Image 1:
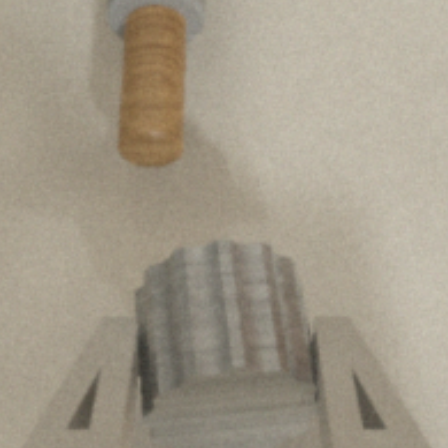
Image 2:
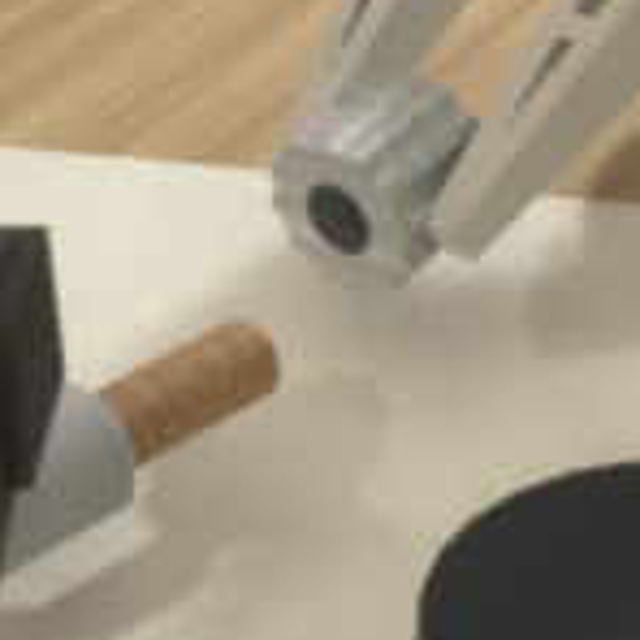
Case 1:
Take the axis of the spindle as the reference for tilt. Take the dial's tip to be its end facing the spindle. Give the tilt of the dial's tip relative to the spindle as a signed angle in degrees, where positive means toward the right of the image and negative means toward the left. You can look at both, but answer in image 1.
-6°

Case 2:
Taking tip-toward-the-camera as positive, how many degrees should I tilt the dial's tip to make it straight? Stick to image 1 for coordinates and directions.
8 degrees

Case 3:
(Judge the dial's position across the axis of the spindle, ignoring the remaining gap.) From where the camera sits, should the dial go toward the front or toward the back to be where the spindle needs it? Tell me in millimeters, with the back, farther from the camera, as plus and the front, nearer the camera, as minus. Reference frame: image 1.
+4.3 mm

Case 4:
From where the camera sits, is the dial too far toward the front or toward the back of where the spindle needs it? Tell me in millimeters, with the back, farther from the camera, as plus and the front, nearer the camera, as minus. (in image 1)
-4.3 mm

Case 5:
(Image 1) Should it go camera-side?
No.

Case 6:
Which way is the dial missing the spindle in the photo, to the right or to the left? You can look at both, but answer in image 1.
It's missing it to the right.

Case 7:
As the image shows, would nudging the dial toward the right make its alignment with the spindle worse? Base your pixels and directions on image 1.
Yes

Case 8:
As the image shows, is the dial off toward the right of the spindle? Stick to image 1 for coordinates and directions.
Yes
